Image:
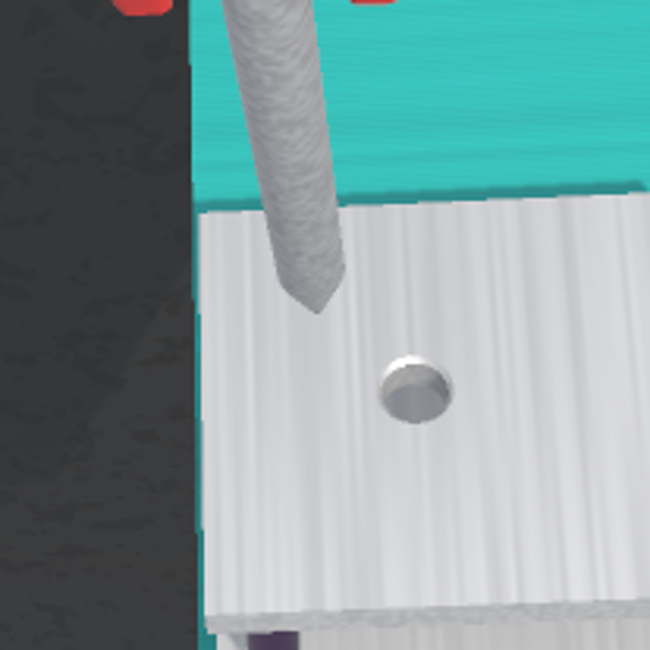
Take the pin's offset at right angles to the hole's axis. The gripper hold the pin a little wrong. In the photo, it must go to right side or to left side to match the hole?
Right side
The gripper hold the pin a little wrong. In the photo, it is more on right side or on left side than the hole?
Left side
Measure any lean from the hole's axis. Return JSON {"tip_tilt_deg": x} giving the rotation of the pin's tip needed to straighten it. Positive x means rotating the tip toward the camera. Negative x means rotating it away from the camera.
{"tip_tilt_deg": 11.8}
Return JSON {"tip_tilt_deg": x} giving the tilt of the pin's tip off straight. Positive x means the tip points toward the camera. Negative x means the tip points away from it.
{"tip_tilt_deg": -11.8}
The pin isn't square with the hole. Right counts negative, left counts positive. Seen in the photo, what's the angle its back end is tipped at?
2.9°
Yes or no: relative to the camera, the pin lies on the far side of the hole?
No
